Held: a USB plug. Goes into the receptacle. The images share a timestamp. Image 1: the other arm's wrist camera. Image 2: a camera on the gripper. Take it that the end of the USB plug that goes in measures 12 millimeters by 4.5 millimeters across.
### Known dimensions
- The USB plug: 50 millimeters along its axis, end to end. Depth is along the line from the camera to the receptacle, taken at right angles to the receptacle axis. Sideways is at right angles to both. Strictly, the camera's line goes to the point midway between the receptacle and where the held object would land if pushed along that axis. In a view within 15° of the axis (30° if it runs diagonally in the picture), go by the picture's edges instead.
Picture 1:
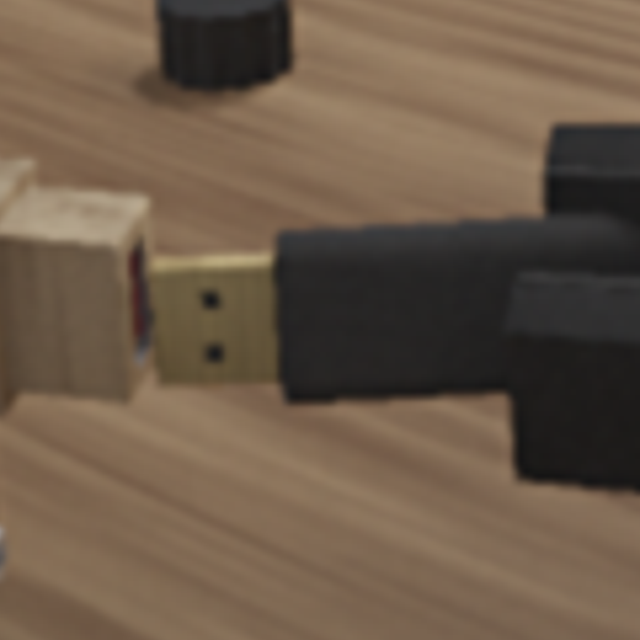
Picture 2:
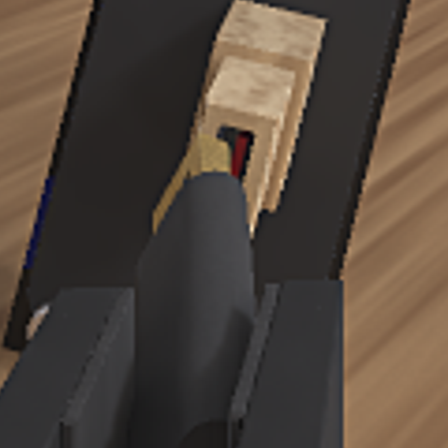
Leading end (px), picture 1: (155, 323)
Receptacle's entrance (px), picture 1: (140, 300)
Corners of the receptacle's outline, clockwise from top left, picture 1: (143, 232), (153, 343), (137, 367), (127, 256)
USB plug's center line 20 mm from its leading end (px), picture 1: (361, 314)
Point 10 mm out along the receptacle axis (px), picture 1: (237, 309)
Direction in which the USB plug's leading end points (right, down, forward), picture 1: [-0.99, 0.06, 0.08]
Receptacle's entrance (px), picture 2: (226, 174)
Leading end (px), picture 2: (191, 178)
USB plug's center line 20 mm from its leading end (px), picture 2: (192, 277)
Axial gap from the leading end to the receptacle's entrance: 2.9 mm
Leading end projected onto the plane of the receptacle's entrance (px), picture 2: (196, 166)
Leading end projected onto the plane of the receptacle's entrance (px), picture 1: (127, 320)
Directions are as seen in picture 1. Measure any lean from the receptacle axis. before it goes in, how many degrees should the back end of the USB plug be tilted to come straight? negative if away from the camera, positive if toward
+12.1°
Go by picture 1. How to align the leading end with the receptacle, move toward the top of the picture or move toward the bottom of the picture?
Up
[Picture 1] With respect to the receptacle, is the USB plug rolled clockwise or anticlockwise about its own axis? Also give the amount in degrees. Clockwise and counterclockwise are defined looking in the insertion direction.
15.9° clockwise
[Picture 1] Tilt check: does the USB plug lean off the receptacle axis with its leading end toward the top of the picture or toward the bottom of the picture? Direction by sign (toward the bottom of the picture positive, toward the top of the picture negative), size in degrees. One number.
7.3
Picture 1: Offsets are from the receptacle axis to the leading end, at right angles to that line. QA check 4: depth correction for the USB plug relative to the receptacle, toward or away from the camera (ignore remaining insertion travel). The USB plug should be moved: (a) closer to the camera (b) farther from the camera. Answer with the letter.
b
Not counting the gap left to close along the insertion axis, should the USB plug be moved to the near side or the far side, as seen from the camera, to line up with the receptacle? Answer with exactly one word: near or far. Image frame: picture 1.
far
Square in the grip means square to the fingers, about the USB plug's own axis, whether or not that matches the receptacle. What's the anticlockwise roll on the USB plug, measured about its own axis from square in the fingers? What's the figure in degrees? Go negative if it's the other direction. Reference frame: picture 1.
-31.1
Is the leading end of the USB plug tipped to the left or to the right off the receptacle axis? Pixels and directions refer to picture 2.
Left
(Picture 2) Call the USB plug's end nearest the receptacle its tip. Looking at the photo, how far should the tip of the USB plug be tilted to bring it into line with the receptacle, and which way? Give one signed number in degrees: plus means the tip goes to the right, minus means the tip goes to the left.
13.9°
